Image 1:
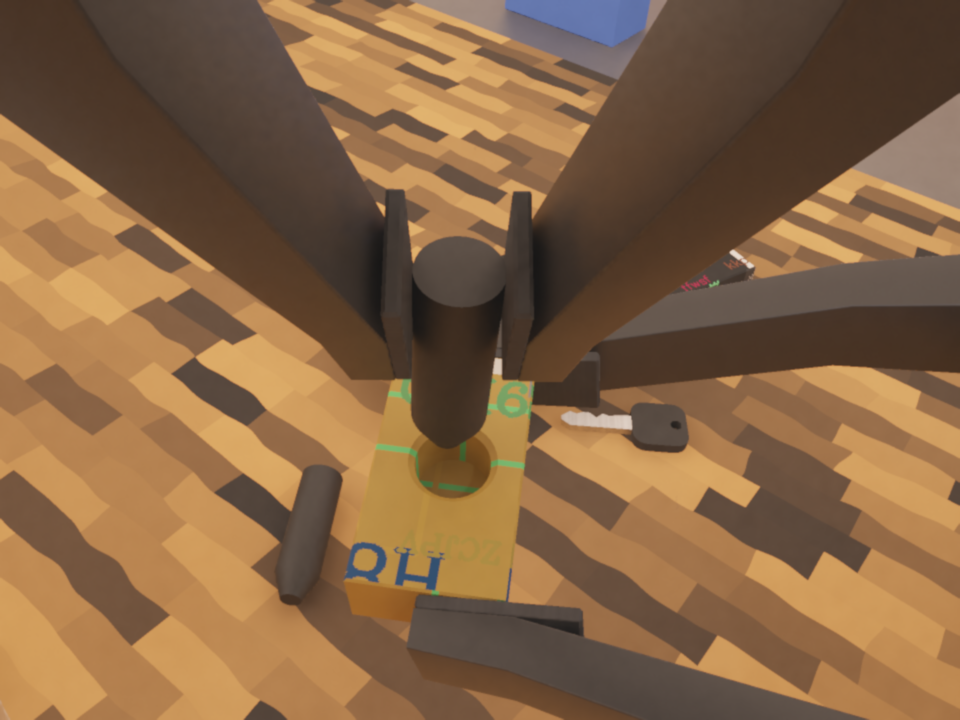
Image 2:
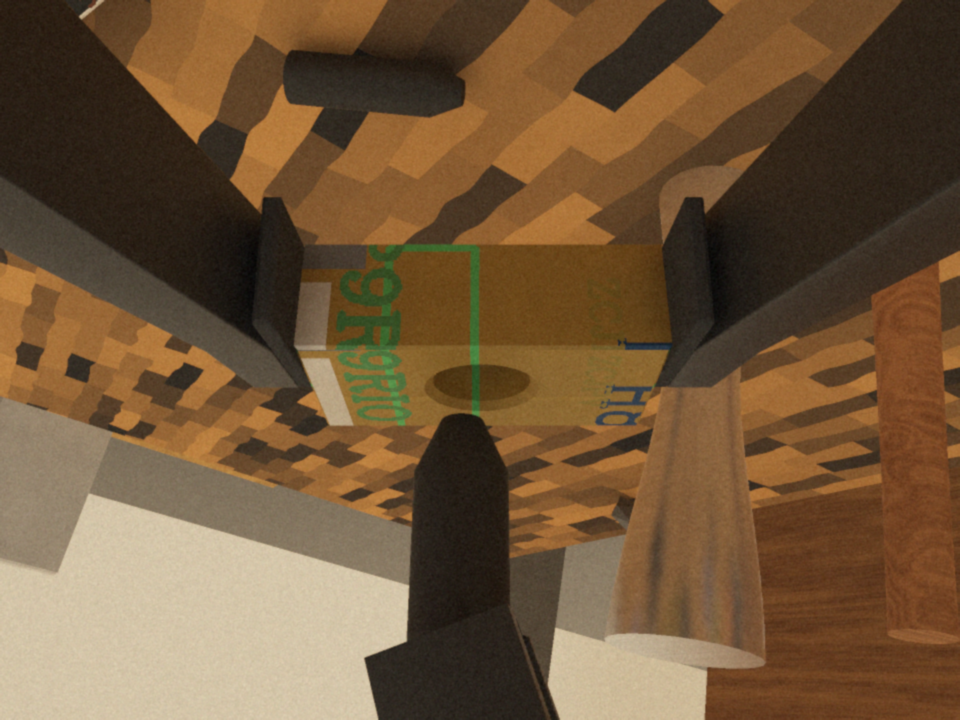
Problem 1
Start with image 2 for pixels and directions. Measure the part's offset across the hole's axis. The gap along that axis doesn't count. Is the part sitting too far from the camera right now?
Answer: Yes
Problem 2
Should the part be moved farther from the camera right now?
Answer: No
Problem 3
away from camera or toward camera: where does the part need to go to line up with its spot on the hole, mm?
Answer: toward camera, 1.5 mm
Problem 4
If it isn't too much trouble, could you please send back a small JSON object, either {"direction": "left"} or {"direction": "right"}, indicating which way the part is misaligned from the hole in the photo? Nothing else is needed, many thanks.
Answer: {"direction": "left"}
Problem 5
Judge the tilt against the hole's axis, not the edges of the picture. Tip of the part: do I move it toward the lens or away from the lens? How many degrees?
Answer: Toward the lens, 2°
